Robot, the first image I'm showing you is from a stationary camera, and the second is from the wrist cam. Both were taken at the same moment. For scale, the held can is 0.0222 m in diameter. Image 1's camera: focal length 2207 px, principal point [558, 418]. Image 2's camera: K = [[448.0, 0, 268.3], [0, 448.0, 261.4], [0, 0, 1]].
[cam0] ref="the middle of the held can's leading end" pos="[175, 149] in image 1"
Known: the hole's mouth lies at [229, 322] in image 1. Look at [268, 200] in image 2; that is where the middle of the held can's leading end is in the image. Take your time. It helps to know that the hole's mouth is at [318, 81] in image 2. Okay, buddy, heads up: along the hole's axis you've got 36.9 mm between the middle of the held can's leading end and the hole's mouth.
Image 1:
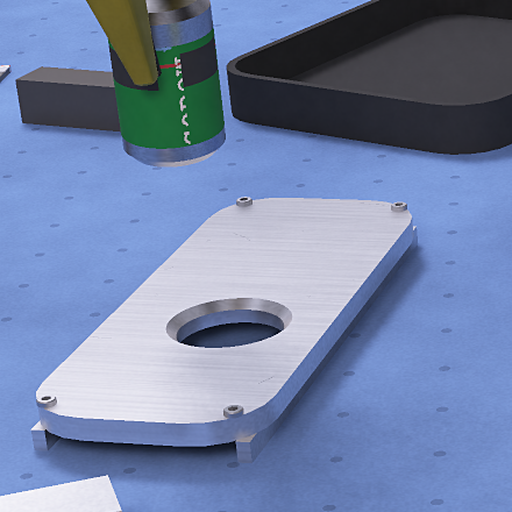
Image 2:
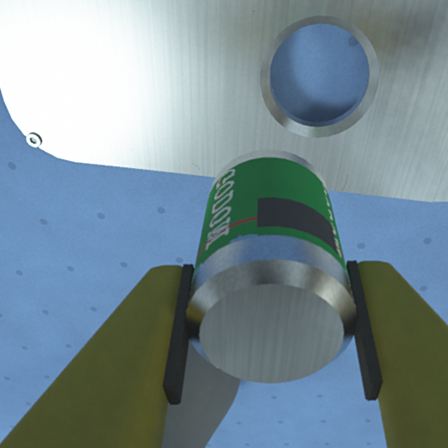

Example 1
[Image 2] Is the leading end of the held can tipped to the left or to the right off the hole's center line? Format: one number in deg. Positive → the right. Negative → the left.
-5
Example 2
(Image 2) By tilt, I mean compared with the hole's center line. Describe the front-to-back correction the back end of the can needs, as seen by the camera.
Leaning away from the camera
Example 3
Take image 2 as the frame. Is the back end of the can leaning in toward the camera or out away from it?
toward
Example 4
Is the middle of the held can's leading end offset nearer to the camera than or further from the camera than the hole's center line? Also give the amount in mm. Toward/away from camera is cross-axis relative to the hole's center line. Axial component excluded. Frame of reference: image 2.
further, 10.5 mm
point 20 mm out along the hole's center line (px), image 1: [218, 237]
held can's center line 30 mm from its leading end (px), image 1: [159, 19]
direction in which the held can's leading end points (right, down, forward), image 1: [0.03, 0.86, 0.51]
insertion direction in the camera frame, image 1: [0.05, 0.90, 0.43]
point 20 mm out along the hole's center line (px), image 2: [319, 114]
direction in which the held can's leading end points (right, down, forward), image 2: [-0.01, -0.61, 0.79]
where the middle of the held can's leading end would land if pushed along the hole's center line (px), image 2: [279, 122]
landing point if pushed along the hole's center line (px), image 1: [195, 306]
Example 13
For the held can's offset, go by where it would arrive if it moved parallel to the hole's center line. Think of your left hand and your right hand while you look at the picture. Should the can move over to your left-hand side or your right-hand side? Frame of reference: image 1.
It should move over to the right-hand side.
